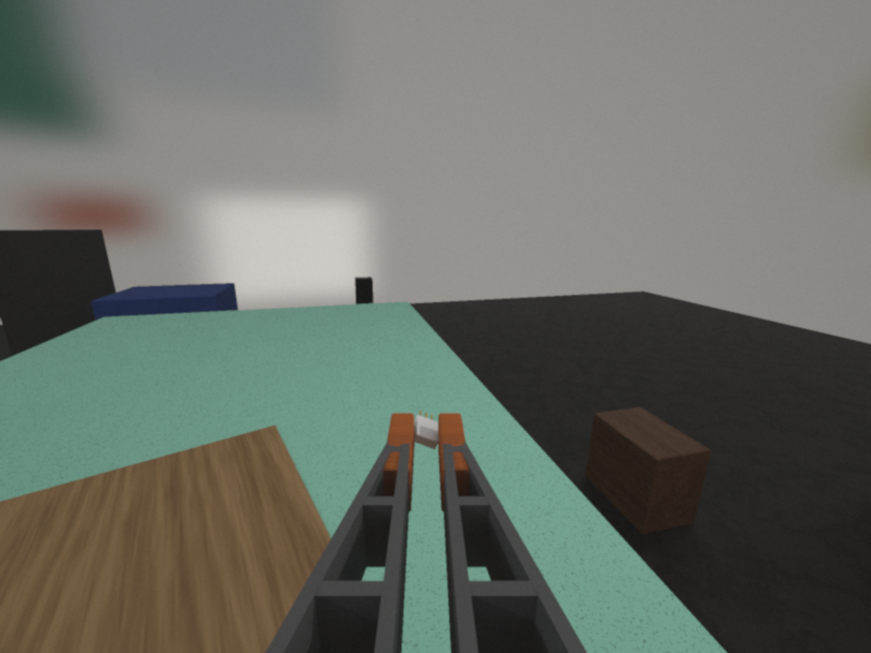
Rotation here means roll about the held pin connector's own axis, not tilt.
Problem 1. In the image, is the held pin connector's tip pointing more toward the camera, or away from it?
Away
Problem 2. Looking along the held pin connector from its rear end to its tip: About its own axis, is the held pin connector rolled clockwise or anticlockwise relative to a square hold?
Clockwise
